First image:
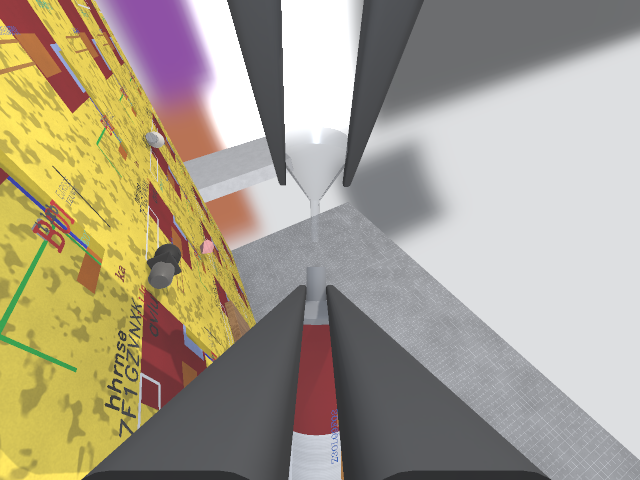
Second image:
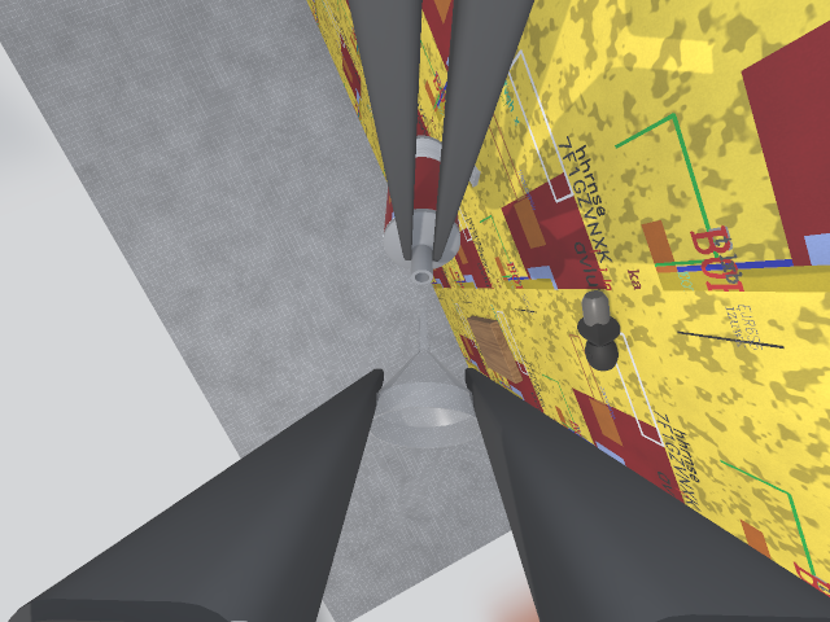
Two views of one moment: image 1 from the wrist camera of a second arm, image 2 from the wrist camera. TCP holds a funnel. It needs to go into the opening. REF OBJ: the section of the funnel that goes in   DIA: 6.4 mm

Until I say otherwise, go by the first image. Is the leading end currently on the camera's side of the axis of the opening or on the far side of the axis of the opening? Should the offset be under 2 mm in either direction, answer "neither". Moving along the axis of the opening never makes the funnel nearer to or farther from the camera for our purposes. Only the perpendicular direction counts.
far side
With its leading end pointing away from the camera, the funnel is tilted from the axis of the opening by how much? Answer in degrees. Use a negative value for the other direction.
4
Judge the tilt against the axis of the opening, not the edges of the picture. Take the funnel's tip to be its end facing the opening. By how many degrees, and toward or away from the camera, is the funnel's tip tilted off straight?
4 degrees, away from the camera.
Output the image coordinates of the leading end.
(314, 242)
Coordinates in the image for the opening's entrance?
(316, 267)
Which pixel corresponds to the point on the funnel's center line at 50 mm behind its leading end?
(314, 168)
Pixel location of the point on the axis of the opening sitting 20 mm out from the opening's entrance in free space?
(316, 236)
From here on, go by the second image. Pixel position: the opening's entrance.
(422, 277)
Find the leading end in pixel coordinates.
(423, 310)
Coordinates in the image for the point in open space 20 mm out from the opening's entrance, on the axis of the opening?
(422, 305)
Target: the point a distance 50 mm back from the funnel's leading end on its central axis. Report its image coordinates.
(424, 393)
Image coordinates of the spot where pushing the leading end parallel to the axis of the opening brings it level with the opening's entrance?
(422, 286)
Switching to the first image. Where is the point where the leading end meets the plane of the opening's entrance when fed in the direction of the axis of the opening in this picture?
(314, 267)
